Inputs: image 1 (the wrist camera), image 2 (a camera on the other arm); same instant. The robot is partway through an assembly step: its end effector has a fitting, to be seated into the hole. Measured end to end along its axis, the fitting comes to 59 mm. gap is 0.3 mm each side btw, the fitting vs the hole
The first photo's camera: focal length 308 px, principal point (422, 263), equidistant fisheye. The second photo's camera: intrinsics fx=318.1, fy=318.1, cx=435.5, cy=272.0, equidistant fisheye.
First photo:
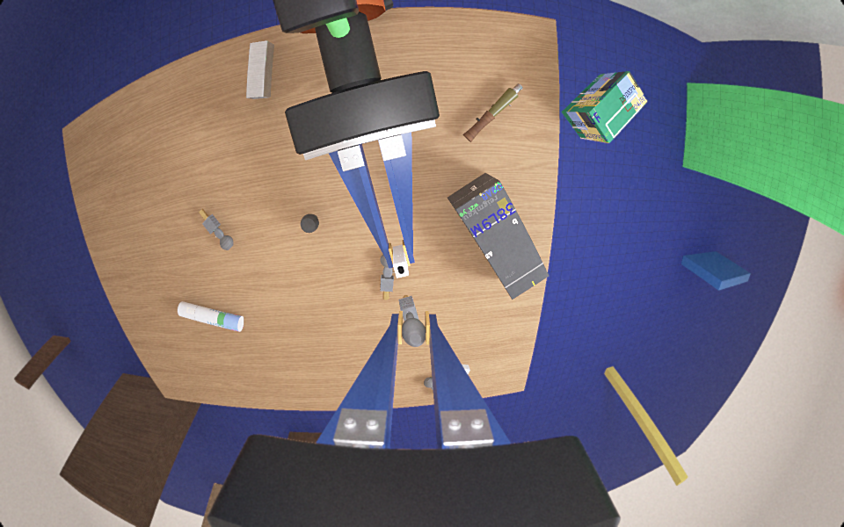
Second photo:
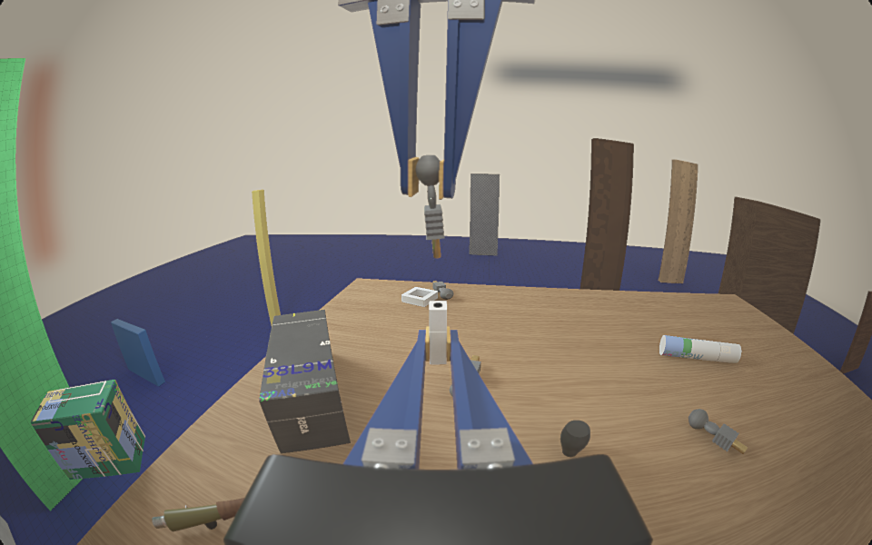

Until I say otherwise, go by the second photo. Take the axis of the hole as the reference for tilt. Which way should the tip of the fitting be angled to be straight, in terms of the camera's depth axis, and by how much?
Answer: Toward the camera, 8°

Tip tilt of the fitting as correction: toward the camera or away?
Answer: As correction, the tip should be tilted 8° toward the camera.

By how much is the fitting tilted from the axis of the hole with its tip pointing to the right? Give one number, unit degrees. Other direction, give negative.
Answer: 4

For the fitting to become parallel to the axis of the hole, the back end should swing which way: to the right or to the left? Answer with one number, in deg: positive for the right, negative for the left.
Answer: 4

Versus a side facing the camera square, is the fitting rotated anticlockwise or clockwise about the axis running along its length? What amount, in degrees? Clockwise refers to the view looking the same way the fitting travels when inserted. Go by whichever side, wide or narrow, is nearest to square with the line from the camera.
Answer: Hard to tell from this view: somewhere between 24° clockwise and 14° anticlockwise. A closer look or another angle would help.

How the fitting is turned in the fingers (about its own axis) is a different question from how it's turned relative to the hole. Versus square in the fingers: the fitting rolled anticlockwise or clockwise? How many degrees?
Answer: Hard to tell from this view: somewhere between 9° anticlockwise and 39° anticlockwise. A closer look or another angle would help.

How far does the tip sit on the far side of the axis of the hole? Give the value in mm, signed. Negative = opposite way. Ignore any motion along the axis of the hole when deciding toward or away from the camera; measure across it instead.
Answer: 12.0

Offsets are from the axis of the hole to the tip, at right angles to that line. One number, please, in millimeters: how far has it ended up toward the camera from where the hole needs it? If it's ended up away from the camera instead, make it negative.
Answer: -12.0 mm

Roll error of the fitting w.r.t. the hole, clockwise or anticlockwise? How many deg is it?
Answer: Unclear from this view: somewhere between 19° clockwise and 11° anticlockwise. A closer look or another angle would help.
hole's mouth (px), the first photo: (400, 269)
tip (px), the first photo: (406, 299)
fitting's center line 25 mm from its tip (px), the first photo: (409, 313)
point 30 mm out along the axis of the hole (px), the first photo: (402, 288)
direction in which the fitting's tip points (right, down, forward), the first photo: [-0.14, -0.30, 0.94]
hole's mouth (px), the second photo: (437, 305)
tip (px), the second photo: (437, 256)
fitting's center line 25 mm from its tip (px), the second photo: (433, 215)
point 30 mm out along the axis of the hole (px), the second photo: (437, 254)
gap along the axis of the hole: 26.1 mm
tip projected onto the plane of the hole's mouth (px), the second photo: (437, 297)
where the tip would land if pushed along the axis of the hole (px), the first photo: (404, 282)

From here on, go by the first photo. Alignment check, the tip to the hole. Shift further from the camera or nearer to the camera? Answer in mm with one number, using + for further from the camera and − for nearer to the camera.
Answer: -11.7

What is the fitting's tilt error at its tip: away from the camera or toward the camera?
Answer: The tip is off by 8° away from the camera.

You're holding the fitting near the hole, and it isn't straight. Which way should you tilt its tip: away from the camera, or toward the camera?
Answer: toward
